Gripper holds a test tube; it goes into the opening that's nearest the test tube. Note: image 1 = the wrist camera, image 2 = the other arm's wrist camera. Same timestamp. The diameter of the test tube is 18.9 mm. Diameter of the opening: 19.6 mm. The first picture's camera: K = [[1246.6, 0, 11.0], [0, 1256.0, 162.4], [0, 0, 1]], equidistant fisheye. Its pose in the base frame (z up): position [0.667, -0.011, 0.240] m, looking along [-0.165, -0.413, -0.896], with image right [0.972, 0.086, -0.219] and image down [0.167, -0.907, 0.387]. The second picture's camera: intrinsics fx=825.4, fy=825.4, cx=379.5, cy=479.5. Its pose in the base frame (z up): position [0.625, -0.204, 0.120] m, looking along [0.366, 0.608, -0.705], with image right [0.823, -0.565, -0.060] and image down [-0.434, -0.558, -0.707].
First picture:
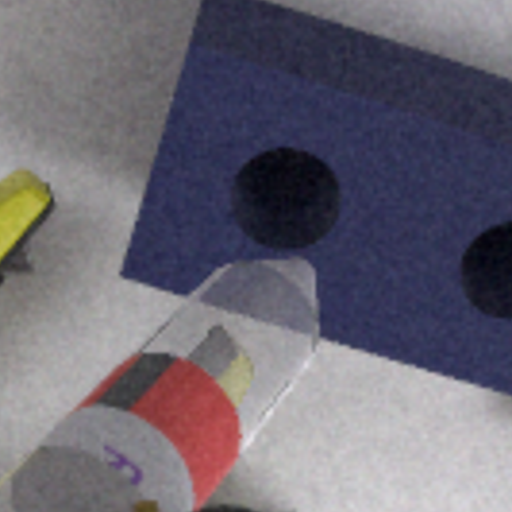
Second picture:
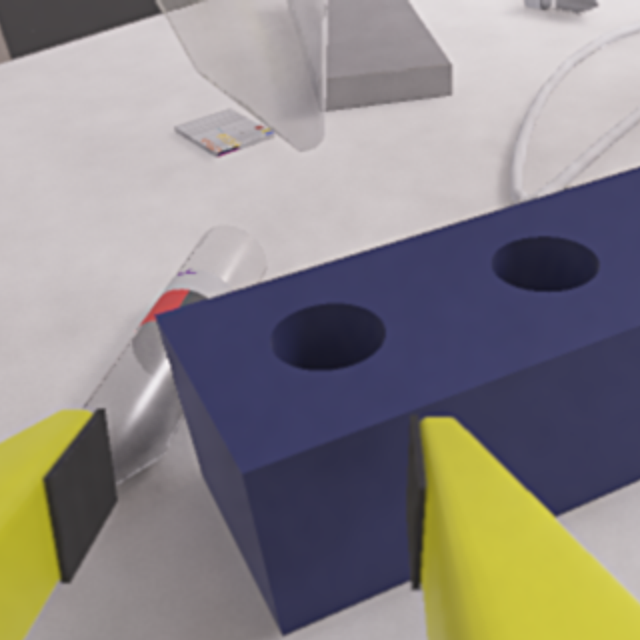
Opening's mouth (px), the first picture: (285, 200)
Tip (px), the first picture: (300, 272)
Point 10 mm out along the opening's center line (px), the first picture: (284, 224)
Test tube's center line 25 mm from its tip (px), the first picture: (233, 350)
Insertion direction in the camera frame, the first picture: [0.22, -0.39, 0.90]
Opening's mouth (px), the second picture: (328, 335)
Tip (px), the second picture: (309, 140)
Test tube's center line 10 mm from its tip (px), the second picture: (280, 79)
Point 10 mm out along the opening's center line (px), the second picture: (321, 283)
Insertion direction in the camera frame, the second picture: [0.06, 0.71, 0.70]
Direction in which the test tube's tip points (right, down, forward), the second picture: [0.32, 0.48, 0.82]
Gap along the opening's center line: 31.4 mm
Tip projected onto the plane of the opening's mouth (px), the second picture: (331, 322)
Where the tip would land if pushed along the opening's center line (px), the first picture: (302, 188)
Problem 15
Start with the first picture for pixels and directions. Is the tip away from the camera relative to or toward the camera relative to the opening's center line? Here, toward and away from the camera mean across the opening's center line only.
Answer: Toward
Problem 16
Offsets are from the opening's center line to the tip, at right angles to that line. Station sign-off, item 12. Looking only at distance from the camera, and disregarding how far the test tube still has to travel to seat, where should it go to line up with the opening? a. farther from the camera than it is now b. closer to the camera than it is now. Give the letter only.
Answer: a
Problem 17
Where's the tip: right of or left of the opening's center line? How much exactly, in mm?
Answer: 2.8 mm right
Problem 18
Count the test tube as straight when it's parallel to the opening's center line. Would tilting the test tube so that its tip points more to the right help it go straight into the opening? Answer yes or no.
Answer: no
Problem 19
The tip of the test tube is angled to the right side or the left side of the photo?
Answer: It is angled to the right side.
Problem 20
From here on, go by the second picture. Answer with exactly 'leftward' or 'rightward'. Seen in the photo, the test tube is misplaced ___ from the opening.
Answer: rightward
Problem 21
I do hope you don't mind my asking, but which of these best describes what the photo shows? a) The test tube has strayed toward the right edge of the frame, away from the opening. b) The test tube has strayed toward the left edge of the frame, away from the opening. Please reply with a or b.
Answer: a
